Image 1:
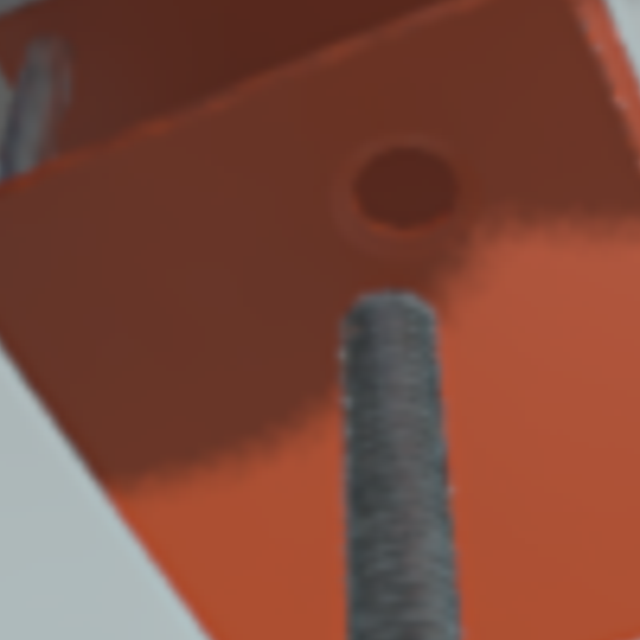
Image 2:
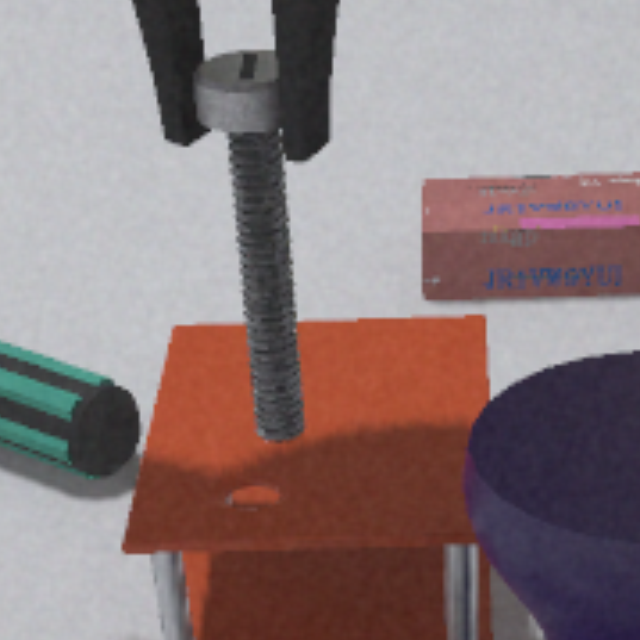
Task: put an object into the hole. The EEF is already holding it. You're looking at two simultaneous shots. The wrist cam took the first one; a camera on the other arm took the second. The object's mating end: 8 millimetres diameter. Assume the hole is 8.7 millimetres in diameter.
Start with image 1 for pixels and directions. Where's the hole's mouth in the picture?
(406, 198)
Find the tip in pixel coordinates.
(389, 326)
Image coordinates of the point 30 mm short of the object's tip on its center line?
(401, 595)
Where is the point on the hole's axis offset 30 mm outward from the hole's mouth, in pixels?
(422, 444)
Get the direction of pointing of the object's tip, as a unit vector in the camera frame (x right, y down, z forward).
[0.00, -0.58, 0.81]
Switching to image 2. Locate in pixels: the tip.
(280, 431)
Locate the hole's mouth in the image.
(251, 490)
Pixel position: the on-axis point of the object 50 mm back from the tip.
(251, 99)
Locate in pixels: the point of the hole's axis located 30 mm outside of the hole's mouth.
(232, 307)
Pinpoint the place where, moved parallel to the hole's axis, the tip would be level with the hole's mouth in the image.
(284, 466)
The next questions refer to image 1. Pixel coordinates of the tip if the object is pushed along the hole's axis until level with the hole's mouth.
(386, 280)
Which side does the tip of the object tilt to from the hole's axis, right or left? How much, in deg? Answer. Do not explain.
0°
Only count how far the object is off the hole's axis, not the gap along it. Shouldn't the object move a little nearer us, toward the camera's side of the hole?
Yes
